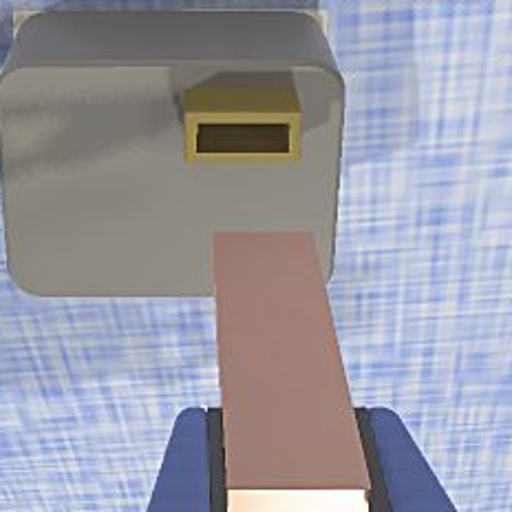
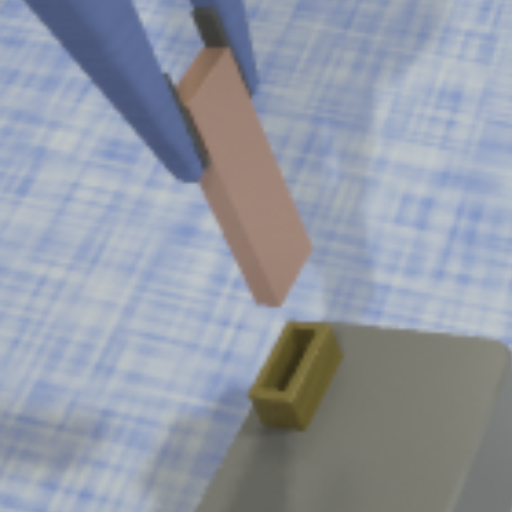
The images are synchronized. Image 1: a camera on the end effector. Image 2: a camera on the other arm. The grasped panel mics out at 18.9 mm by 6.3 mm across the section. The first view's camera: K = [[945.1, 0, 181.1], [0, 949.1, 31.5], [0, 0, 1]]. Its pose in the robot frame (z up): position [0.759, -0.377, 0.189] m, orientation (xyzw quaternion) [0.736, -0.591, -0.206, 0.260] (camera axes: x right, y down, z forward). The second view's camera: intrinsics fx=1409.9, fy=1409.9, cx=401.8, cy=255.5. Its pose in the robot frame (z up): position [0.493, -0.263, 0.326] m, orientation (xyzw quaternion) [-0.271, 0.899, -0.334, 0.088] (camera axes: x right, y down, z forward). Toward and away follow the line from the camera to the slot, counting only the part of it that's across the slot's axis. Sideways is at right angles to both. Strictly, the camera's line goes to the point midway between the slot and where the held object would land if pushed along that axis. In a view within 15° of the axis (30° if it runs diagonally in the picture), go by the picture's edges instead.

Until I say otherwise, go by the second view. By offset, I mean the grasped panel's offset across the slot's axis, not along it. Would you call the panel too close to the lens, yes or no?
Yes
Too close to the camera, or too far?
Too close.
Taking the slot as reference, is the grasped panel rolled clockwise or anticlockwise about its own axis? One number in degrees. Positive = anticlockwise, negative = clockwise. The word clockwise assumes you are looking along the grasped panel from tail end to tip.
0
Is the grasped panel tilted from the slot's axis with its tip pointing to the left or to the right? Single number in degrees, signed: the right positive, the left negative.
0
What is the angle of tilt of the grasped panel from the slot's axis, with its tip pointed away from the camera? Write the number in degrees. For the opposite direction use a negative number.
1
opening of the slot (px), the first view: (243, 137)
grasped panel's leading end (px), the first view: (262, 245)
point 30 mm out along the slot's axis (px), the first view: (253, 213)
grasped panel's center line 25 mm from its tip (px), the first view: (274, 333)
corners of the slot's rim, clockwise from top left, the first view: (197, 122), (290, 122), (288, 152), (196, 152)
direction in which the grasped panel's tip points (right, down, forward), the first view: [0.00, -0.37, 0.93]
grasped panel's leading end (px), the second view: (285, 276)
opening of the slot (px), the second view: (288, 358)
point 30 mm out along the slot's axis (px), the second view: (247, 273)
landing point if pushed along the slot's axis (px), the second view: (321, 355)
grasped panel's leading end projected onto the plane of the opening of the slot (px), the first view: (251, 172)
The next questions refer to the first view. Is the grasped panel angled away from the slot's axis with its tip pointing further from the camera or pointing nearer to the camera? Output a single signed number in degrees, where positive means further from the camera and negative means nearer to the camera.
-1
